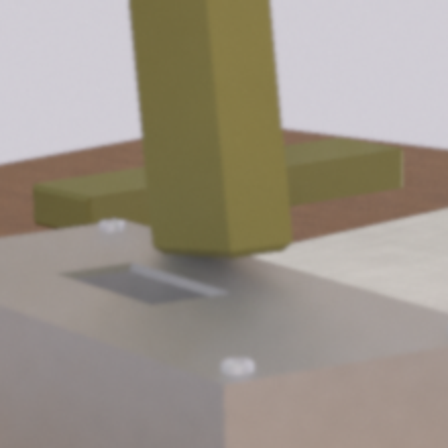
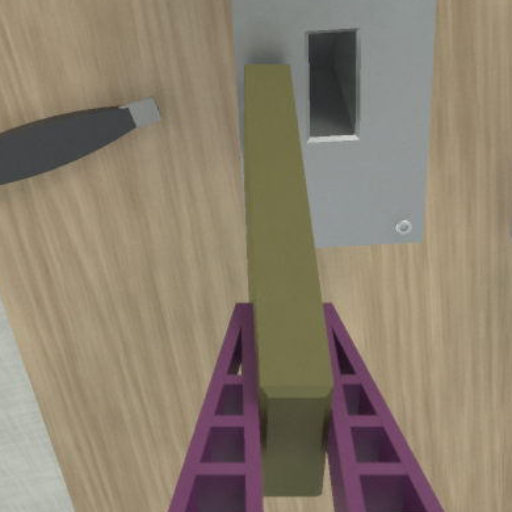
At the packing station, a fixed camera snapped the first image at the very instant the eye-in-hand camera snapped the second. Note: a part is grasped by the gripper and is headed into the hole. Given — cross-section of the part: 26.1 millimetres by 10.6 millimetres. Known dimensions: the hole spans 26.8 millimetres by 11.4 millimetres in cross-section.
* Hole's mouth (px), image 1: x=141, y=283
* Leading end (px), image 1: x=222, y=253
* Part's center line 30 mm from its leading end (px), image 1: x=203, y=54
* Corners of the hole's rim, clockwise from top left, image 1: x=64, y=273, x=129, y=264, x=221, y=292, x=154, y=303
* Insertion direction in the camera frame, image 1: [0.03, 0.96, 0.29]
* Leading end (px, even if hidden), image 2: x=265, y=109
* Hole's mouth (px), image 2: x=332, y=87
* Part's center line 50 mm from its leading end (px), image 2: x=275, y=236
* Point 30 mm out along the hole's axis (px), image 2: x=347, y=138
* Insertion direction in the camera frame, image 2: [0.00, -0.49, 0.87]
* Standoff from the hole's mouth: 1.8 mm
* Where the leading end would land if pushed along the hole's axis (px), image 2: x=265, y=107
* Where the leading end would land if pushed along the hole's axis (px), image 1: x=222, y=264

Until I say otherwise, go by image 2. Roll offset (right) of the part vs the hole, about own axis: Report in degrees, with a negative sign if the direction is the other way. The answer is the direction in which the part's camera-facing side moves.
4

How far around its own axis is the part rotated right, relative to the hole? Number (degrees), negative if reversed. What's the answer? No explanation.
4

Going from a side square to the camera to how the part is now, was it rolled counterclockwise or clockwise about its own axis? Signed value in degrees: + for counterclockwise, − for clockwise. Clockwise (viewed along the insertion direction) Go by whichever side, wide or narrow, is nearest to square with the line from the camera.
-6

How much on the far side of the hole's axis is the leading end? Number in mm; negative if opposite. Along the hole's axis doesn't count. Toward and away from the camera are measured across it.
1.5

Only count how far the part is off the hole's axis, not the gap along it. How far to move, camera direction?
1.5 mm toward the camera.

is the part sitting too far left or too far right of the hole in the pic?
too far left

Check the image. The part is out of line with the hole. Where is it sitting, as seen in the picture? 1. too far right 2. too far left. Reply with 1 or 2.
2

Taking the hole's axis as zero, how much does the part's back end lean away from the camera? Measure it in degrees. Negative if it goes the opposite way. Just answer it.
8

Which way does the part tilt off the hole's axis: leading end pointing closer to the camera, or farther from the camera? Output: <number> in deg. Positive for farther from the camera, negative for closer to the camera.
-8

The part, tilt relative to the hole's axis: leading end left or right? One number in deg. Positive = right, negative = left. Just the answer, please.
1

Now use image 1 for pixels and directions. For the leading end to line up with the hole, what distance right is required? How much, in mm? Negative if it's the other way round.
-12.3
